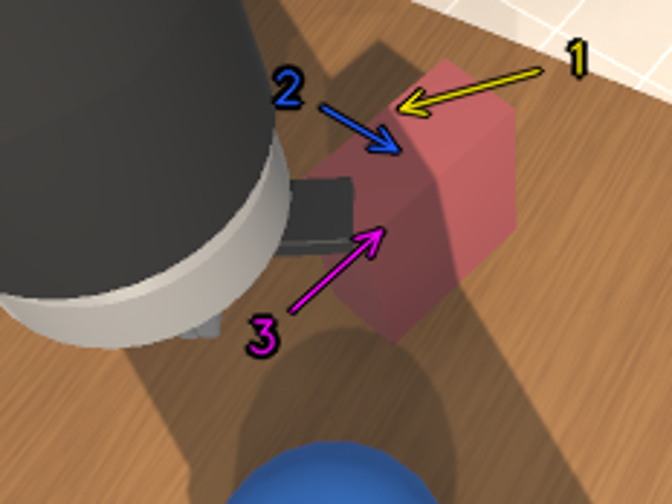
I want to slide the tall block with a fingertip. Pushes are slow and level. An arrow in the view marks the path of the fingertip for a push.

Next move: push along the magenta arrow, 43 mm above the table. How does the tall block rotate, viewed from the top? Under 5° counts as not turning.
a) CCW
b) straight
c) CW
b
